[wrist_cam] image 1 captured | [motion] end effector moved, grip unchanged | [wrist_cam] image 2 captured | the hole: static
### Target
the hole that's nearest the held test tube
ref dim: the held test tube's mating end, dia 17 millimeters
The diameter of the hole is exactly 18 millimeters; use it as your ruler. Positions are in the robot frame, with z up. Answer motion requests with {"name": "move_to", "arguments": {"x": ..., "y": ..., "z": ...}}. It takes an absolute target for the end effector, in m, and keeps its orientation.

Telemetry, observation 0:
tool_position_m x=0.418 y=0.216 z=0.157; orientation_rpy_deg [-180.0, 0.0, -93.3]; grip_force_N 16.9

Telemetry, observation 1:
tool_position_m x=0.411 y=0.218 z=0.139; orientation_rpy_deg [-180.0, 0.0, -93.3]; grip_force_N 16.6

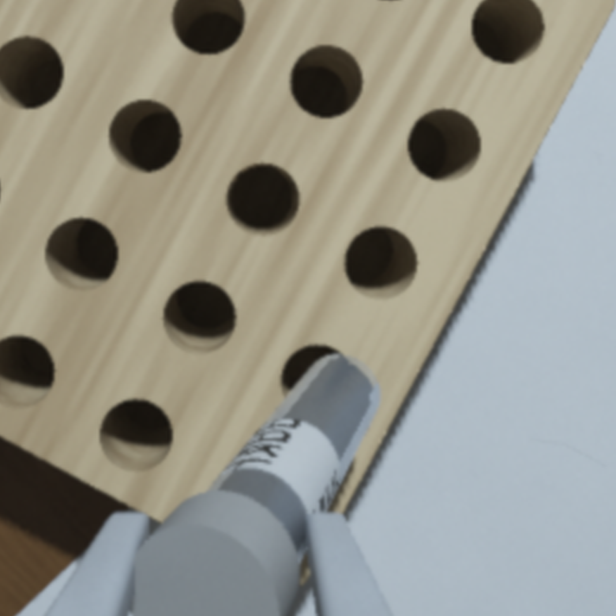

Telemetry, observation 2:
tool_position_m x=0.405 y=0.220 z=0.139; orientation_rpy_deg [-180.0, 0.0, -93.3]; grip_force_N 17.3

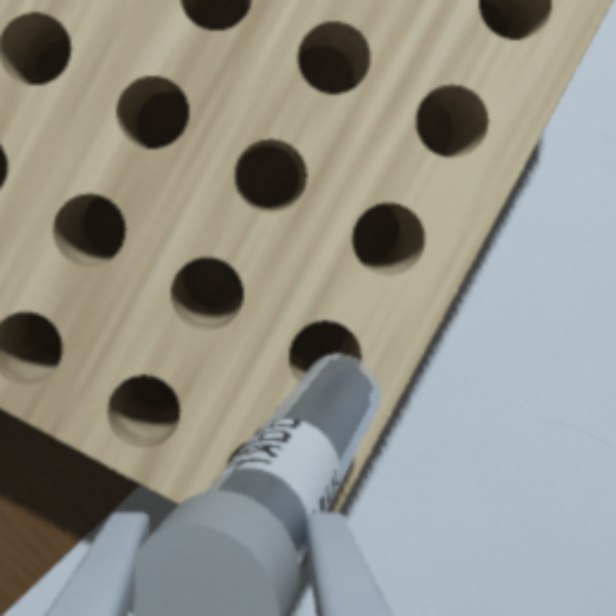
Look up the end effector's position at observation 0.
x=0.418 y=0.216 z=0.157
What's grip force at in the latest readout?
17.3 N
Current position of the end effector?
x=0.405 y=0.220 z=0.139
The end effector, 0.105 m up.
{"name": "move_to", "arguments": {"x": 0.405, "y": 0.220, "z": 0.244}}
